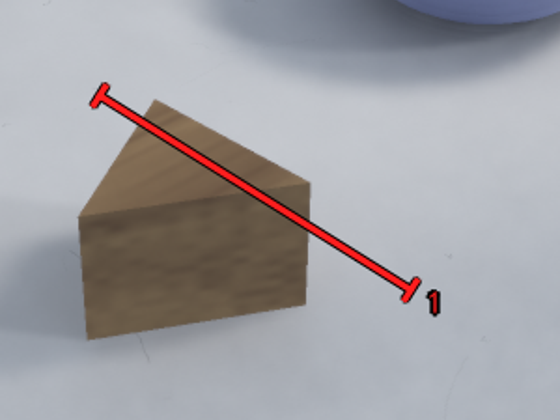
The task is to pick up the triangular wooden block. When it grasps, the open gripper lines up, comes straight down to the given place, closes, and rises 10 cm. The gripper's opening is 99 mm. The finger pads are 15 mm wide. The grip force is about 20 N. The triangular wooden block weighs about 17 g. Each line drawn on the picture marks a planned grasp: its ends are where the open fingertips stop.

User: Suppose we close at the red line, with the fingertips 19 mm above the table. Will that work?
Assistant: Yes
